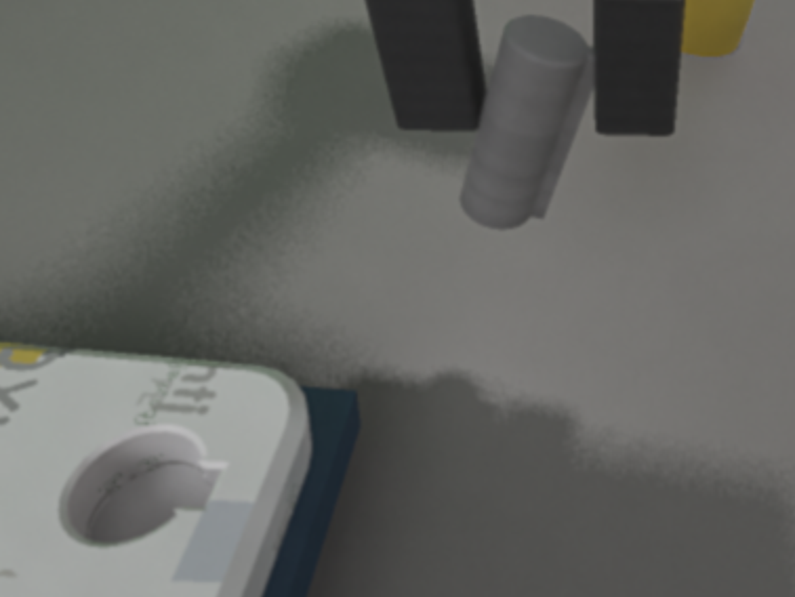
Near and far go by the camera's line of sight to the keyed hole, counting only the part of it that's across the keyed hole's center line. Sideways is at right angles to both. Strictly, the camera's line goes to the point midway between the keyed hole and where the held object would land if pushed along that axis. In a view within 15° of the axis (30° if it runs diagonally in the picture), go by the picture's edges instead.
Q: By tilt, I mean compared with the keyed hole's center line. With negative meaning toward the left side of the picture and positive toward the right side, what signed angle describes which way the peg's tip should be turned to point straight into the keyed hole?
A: +5.6°
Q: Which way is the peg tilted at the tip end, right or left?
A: Left
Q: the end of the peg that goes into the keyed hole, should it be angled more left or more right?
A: right
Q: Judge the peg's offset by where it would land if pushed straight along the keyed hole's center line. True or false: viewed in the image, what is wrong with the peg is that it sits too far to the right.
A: True
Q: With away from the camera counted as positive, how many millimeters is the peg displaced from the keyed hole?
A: 18.9 mm
